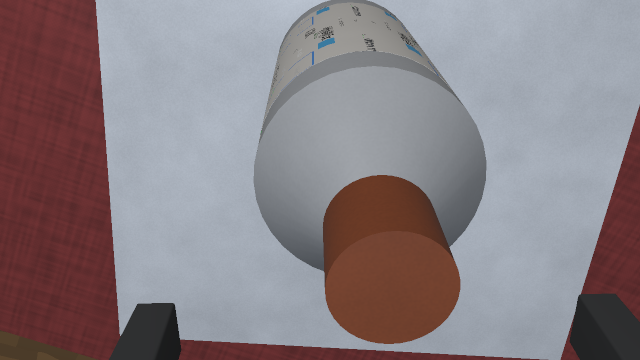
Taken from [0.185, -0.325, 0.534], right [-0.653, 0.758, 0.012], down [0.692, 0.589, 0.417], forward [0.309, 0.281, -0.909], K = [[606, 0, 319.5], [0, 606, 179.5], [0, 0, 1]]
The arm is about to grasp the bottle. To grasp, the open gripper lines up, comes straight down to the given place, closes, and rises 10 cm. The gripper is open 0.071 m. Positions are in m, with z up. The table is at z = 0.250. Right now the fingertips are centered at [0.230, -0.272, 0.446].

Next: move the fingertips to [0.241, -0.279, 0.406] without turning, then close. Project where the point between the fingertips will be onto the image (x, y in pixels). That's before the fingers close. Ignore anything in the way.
[307, 235]

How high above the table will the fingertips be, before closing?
0.156 m

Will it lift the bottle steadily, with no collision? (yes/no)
yes

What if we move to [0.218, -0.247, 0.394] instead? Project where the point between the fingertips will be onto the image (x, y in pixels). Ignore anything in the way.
[458, 221]
